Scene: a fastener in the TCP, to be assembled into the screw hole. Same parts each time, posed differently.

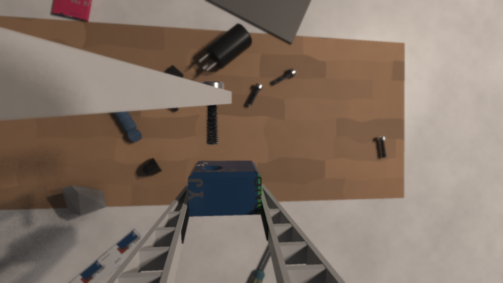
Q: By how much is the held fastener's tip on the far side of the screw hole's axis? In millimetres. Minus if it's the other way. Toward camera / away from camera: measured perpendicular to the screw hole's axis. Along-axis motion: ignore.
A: 0.0

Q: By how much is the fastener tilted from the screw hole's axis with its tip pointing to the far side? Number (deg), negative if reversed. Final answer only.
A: 0.0
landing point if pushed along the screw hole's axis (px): (212, 167)
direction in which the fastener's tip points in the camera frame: [-0.01, 0.99, 0.12]
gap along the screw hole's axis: 11.3 mm

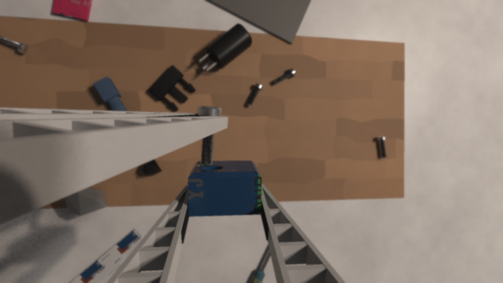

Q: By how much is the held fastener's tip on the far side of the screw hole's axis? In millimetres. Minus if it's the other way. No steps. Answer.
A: 7.6

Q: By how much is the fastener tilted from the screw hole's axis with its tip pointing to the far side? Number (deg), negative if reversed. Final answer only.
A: 2.8
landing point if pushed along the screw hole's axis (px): (206, 164)
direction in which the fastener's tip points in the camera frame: [-0.08, 0.98, 0.16]
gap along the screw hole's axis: 0.4 mm

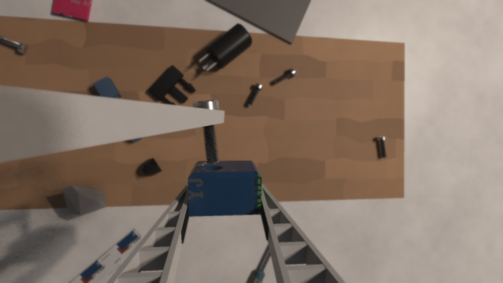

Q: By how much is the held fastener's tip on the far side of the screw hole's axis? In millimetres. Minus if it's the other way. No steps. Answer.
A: -2.7
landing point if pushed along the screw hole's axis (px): (212, 169)
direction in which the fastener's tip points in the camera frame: [0.10, 0.99, 0.13]
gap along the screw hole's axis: 3.0 mm
